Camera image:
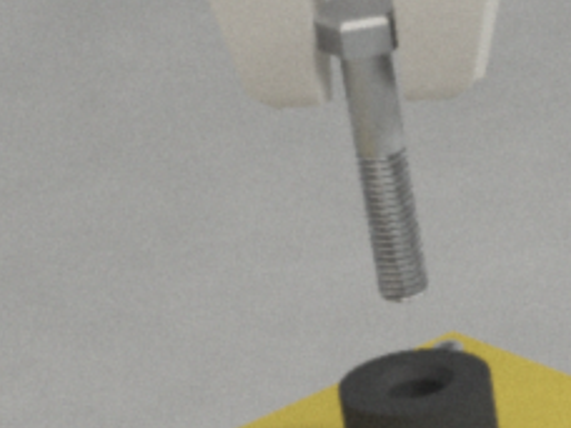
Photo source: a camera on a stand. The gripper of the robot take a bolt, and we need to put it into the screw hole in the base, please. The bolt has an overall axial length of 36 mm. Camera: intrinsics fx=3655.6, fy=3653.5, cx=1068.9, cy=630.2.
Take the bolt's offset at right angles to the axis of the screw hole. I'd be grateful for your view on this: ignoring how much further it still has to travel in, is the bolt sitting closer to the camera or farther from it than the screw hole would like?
farther
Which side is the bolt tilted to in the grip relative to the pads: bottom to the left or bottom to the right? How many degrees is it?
0°
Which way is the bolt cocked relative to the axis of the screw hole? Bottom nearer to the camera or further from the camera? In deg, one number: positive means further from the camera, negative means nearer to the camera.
3
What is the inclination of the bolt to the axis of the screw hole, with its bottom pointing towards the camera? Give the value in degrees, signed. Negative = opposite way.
-3
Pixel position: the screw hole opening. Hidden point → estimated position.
(414, 380)
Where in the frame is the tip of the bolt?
(404, 291)
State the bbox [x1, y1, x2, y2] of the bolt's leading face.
[379, 280, 429, 303]
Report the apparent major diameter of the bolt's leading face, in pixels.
50 px
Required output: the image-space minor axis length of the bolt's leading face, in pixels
22 px
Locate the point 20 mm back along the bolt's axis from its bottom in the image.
(378, 135)
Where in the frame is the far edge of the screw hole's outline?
(412, 368)
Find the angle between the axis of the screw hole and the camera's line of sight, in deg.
65°
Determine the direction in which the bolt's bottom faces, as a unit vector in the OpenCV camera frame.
[0.05, 0.84, 0.54]
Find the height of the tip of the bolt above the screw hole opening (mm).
10.6 mm
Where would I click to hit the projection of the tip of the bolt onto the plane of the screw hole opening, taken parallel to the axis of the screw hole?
(416, 373)
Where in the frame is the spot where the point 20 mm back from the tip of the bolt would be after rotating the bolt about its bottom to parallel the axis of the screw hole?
(379, 132)
